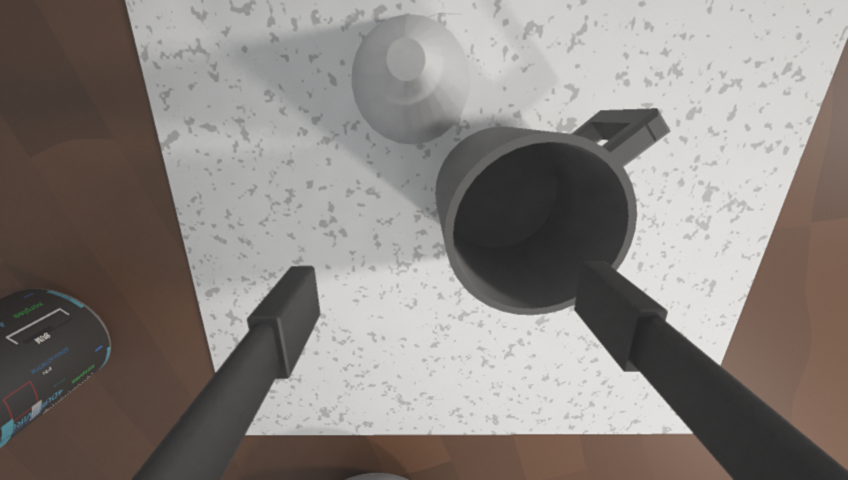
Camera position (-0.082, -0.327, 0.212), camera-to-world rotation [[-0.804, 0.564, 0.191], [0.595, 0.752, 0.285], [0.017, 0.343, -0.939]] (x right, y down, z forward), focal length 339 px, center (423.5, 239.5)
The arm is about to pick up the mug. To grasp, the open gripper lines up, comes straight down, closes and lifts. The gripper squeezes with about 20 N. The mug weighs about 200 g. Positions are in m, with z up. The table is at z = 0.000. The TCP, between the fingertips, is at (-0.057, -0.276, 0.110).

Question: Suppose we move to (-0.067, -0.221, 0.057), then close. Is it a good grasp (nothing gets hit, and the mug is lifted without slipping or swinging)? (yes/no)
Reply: no

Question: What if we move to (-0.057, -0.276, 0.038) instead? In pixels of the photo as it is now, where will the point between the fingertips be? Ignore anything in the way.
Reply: (436, 225)

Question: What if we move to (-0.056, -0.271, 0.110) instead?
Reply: (456, 302)

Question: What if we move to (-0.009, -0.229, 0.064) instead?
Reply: (418, 358)

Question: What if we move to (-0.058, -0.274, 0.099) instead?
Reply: (451, 279)

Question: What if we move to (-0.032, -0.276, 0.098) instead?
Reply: (391, 309)

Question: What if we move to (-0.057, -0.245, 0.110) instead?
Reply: (497, 350)

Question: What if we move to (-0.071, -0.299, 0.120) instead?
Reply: (446, 224)

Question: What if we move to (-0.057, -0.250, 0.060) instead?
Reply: (470, 279)
